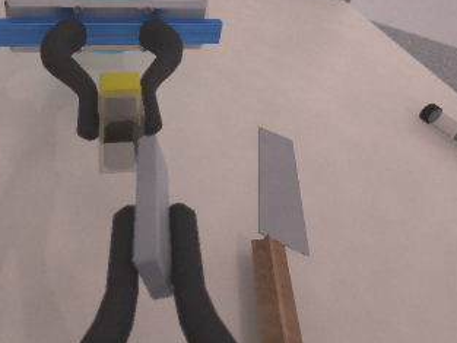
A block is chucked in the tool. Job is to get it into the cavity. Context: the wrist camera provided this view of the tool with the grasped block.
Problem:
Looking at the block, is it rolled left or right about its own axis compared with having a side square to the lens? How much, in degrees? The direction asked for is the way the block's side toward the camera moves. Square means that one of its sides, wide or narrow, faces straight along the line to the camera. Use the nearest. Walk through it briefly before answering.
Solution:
Across its tip, its midline runs from (146, 155) to (160, 152)
Square to the camera, that would run from (146, 153) to (160, 153)
So it's rolled about 14° left
Answer: Left, 14°
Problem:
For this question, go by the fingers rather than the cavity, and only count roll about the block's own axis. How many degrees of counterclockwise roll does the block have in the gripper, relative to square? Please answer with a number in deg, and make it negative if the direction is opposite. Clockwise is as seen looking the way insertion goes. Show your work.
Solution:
Across its tip, its midline runs from (146, 155) to (160, 152)
Square in the fingers, that would run from (146, 153) to (160, 153)
So it's rolled about 13° counterclockwise
Answer: 13
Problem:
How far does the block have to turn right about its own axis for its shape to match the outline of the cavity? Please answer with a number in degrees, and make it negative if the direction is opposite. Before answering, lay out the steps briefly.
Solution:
Across its tip, its midline runs from (146, 155) to (160, 152)
Matched to the cavity, that would run from (146, 153) to (160, 153)
So it's rolled about 19° left
Answer: 19
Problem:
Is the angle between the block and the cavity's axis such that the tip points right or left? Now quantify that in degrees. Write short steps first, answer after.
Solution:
Tip at (153, 153)
30 mm back along its center line: (154, 261)
If it were straight, that would be at (169, 261)
The difference has a component of 15.3 px left
At about 4.37 px/mm, that's 15.3 / 4.37 = 3.5 mm
Its back end leans asin(3.5 / 30) = 7° that way, so its tip points right
Answer: Right, 7°
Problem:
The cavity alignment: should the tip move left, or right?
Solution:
Left
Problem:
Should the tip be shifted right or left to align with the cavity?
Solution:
Left
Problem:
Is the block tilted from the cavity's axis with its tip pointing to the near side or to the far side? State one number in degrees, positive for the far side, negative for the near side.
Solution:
1
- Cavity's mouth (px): (120, 146)
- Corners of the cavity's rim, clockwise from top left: (104, 121), (139, 120), (135, 168), (103, 170)
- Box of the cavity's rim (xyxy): [103, 120, 139, 170]
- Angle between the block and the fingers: 0°
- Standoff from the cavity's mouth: 3.9 mm
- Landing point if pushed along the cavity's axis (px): (151, 143)
